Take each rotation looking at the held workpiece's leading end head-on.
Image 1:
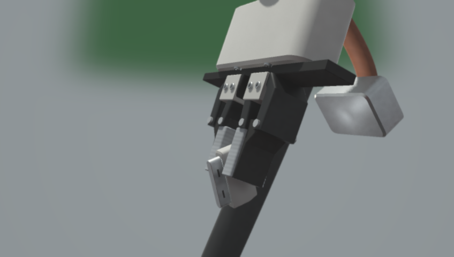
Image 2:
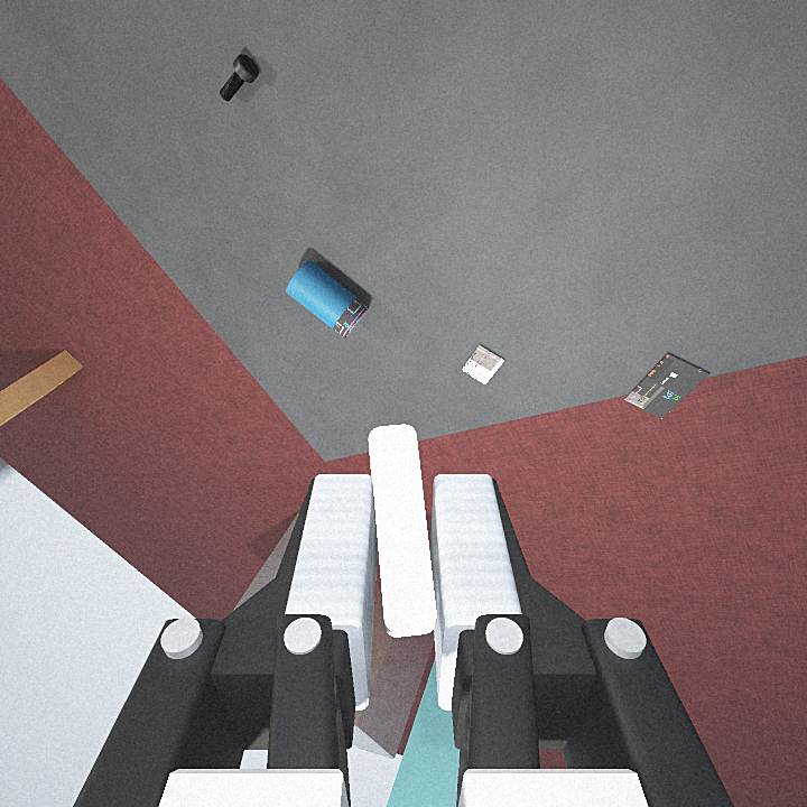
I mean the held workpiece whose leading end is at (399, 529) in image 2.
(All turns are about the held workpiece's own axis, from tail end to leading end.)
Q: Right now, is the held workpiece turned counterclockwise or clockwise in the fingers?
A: Clockwise
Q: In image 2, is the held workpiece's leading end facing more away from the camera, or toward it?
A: Away
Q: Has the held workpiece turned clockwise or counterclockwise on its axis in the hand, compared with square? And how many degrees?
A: Clockwise, 6°
